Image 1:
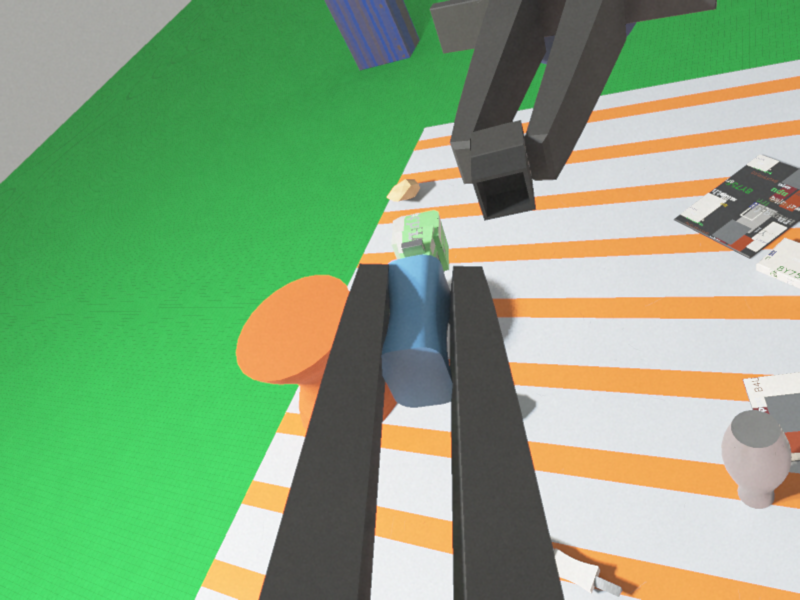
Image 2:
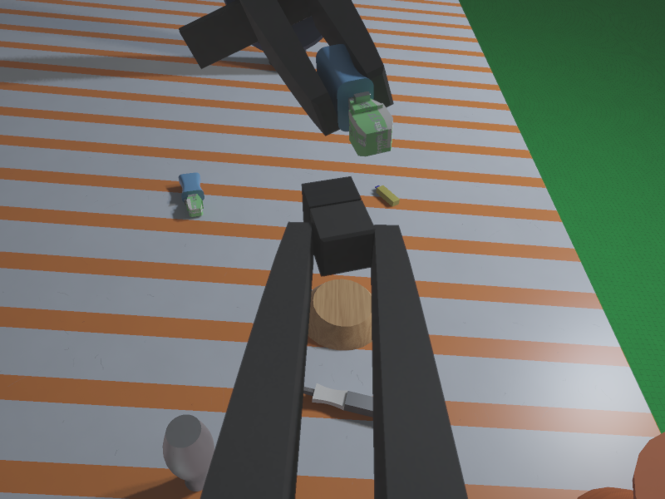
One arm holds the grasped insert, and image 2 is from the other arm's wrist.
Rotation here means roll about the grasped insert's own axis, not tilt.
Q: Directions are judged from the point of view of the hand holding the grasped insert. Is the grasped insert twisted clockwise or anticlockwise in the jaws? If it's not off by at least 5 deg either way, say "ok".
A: anticlockwise
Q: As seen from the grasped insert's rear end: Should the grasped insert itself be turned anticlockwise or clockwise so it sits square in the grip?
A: clockwise
